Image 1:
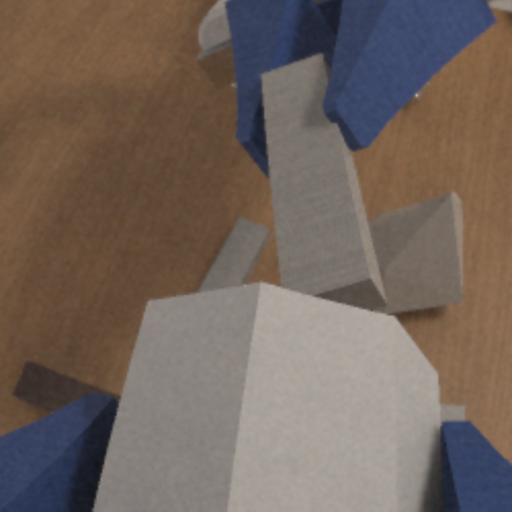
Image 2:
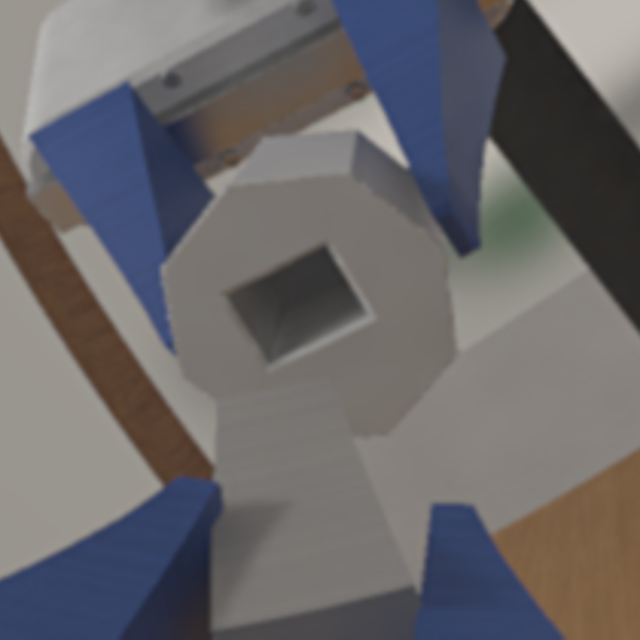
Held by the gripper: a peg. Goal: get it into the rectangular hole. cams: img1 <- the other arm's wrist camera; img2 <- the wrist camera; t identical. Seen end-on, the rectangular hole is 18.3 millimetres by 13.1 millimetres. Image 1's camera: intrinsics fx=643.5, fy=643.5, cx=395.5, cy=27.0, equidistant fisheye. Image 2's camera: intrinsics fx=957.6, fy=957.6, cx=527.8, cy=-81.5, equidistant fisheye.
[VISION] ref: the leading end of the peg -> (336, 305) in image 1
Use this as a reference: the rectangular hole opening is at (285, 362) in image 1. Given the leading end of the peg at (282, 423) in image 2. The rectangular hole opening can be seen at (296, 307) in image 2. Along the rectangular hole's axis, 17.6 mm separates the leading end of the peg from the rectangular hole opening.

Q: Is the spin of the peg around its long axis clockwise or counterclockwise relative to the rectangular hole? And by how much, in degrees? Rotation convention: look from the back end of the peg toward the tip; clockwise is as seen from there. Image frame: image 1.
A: 17.2° clockwise
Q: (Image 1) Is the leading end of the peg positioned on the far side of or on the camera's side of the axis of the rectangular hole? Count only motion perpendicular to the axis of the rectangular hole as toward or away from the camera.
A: Far side
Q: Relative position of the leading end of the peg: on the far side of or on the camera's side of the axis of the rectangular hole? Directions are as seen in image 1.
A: Far side
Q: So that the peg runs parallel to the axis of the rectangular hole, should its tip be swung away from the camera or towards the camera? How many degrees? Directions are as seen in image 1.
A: 1.7° towards
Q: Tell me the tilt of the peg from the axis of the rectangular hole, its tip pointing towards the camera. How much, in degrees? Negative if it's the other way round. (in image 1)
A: -1.7
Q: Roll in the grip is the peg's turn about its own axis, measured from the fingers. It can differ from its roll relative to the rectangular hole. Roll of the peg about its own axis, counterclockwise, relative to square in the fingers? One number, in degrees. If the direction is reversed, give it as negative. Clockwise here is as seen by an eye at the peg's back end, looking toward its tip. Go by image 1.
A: 15.0
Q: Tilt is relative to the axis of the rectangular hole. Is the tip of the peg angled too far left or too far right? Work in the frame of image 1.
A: Too far right
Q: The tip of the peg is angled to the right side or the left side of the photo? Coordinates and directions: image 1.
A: It is angled to the right side.
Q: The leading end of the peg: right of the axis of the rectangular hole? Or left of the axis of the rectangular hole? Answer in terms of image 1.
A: Right
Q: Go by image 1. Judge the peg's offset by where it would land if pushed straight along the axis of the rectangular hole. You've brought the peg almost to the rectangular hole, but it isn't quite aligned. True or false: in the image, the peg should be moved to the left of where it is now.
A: True
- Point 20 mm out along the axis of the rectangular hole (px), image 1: (297, 261)
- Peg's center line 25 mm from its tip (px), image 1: (318, 201)
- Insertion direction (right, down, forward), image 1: [0.01, 0.53, -0.85]
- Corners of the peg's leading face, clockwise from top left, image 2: (217, 399), (328, 375), (347, 444), (238, 469)
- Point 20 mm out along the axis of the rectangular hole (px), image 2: (284, 356)
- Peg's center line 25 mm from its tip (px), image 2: (294, 487)
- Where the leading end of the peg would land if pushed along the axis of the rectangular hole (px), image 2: (293, 374)
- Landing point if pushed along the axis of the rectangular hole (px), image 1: (331, 391)
